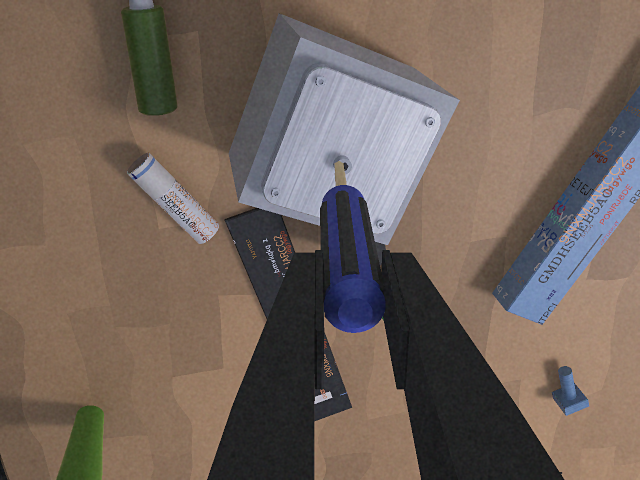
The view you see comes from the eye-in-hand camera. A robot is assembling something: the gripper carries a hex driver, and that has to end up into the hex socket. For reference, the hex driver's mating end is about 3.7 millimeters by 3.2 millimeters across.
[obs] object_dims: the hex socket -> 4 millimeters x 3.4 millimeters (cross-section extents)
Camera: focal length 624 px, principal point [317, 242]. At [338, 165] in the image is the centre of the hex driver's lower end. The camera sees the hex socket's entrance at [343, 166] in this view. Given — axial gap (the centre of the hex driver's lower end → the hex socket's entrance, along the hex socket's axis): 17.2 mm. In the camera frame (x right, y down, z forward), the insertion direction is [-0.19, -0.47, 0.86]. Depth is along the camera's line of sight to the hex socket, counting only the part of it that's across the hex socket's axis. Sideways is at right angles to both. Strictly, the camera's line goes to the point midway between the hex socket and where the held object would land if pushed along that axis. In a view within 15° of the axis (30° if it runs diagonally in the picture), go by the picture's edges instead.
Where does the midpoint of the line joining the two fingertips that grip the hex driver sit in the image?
[351, 275]
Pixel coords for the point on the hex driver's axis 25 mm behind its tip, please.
[341, 187]
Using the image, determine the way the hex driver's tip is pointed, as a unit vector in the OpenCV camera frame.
[0.00, -0.40, 0.92]
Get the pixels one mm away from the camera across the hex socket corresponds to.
2.3
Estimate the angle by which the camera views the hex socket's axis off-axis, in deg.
26
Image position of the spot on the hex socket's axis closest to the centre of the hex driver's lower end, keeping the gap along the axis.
[354, 184]
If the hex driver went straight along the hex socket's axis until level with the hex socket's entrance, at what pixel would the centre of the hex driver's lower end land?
[329, 149]
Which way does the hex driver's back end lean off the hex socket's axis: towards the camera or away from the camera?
towards
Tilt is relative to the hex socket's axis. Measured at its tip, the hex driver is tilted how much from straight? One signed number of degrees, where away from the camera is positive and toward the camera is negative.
+10°
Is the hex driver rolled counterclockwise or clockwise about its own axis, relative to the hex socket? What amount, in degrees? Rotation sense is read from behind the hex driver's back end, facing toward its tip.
Hard to tell from this view: probably between 4° counterclockwise and 32° counterclockwise. A closer look or another angle would help.
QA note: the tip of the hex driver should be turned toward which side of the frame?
Left
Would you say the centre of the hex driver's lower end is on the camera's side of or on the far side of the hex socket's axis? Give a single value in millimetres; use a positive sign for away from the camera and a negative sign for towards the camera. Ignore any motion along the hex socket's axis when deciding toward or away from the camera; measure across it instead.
-10
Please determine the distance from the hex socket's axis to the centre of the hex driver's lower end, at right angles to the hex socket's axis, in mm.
10
